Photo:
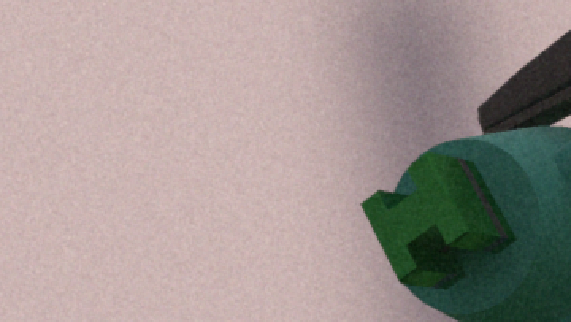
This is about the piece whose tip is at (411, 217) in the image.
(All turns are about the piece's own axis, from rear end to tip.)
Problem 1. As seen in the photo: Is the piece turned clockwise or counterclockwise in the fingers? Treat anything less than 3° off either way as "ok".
counterclockwise
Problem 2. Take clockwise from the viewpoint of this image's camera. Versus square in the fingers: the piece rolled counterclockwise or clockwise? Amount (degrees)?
counterclockwise, 9.4°
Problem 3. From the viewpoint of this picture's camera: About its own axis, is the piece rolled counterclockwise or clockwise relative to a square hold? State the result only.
counterclockwise
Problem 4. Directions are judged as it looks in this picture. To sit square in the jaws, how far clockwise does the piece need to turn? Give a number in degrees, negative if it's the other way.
9.4
